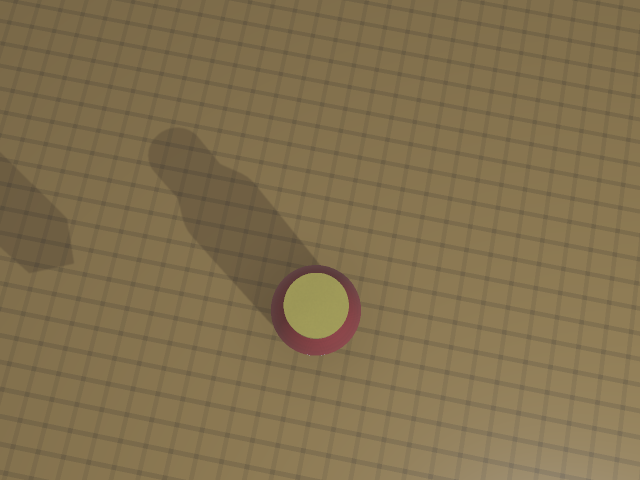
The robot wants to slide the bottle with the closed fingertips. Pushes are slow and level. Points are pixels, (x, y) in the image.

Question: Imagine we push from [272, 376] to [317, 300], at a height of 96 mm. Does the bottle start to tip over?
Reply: Yes
